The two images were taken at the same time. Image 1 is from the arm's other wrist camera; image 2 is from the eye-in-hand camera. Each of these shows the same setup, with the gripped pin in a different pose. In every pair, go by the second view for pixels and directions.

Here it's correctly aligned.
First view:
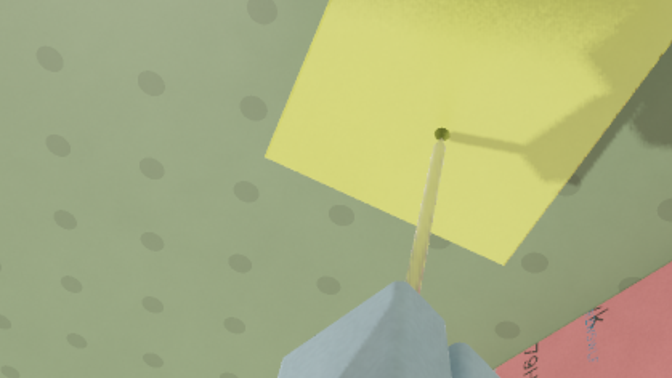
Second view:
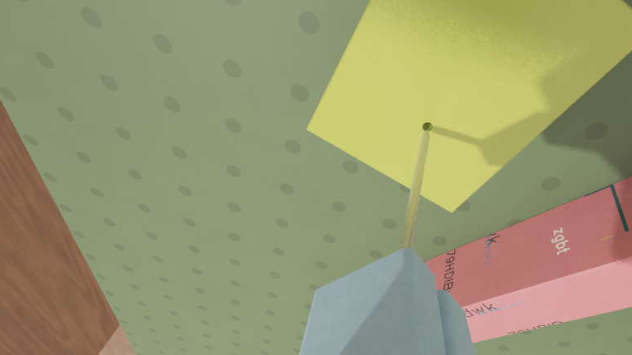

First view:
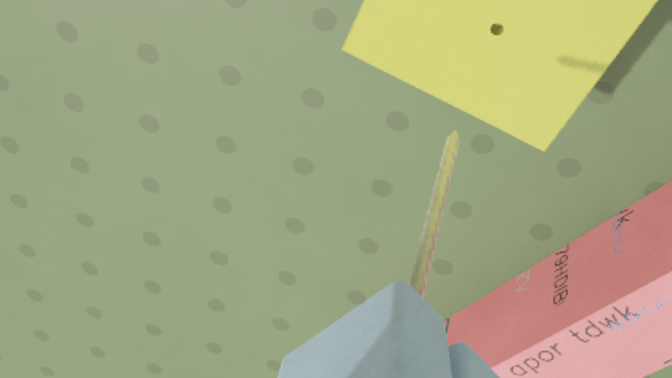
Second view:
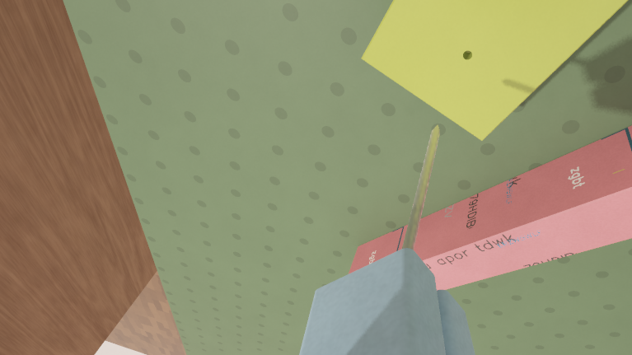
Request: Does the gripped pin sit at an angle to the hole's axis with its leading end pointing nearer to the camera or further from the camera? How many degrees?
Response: 0°
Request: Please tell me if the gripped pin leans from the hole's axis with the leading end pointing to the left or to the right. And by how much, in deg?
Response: 0°
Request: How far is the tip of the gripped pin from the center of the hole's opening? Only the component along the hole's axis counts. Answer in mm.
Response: 32.3 mm

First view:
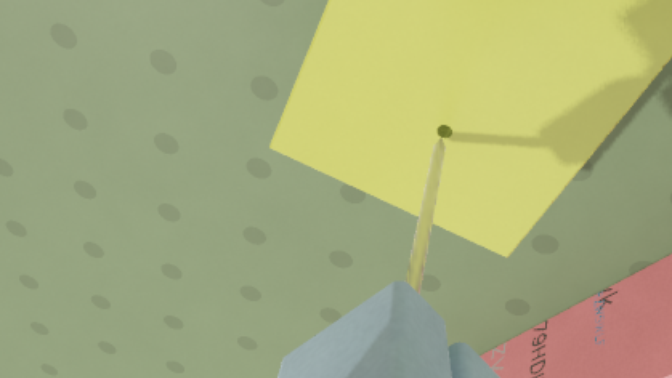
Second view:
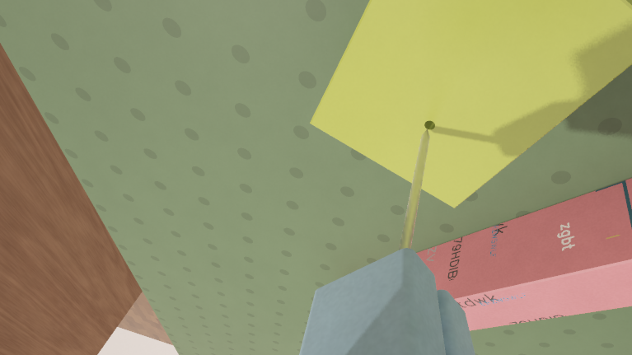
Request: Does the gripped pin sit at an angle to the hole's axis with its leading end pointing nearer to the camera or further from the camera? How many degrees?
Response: 5° further
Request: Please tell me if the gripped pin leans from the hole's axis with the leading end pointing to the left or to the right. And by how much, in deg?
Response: 2° left
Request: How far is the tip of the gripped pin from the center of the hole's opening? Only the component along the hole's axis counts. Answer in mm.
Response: 0.8 mm
